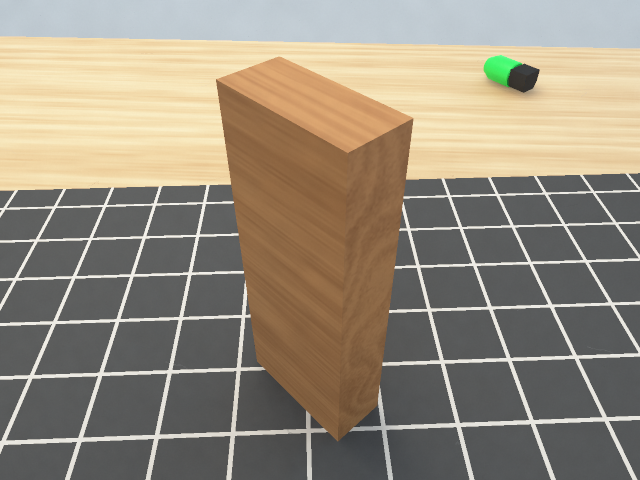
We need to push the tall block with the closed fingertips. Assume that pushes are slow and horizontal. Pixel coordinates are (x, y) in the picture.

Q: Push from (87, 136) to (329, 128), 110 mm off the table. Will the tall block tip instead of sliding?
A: Yes
